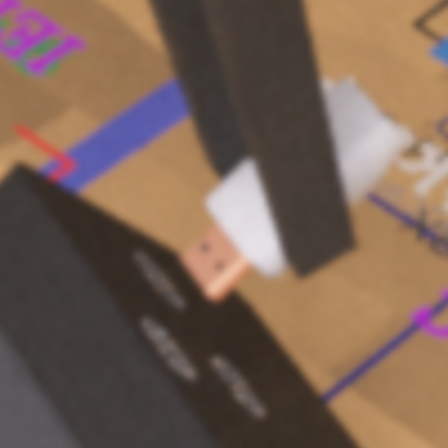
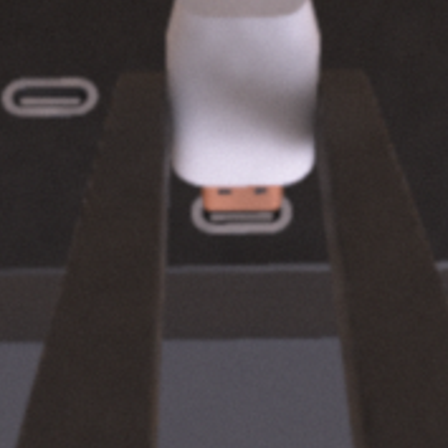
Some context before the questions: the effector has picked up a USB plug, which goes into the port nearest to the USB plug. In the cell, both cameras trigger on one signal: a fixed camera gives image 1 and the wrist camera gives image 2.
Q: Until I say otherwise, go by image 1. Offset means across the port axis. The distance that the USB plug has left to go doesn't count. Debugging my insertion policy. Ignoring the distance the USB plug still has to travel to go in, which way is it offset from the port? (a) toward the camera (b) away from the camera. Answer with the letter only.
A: a
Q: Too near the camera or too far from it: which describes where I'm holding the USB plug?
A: Too near the camera.
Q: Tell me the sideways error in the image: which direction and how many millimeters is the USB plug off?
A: Left, 3 mm
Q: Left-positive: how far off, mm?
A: 3 mm
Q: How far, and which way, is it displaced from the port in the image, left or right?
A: 3 mm left
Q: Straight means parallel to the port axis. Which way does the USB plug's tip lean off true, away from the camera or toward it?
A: Toward
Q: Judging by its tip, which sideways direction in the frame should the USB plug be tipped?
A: Right
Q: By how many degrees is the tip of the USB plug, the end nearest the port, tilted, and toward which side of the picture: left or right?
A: 3° to the left
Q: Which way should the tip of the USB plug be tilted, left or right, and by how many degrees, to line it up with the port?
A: Right, 3 degrees
